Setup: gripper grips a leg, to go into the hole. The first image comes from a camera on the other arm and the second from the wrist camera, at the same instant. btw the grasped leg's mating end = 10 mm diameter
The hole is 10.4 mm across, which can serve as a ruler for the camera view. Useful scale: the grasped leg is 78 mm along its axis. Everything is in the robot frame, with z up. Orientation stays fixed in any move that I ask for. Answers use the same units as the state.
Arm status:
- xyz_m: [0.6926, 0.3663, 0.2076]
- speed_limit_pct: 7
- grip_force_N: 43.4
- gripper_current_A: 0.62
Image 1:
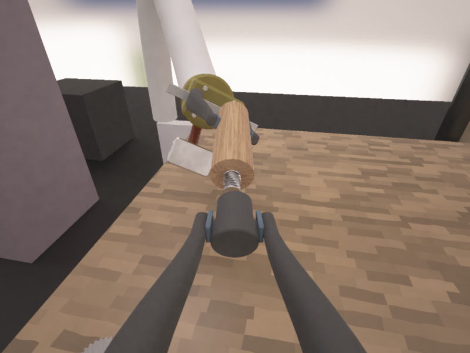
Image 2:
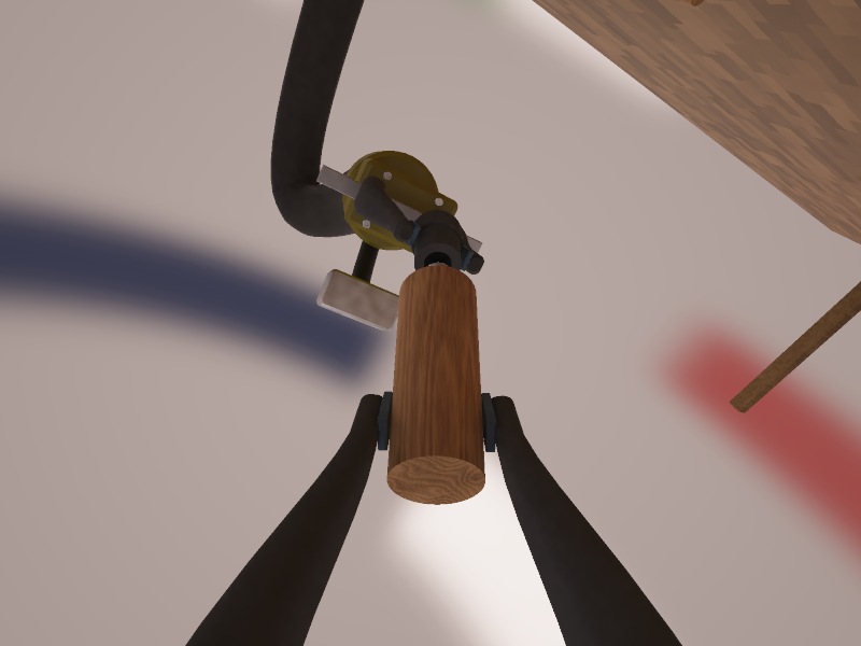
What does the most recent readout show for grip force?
43.4 N

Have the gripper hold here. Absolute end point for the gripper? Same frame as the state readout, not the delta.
[0.6926, 0.3663, 0.2076]
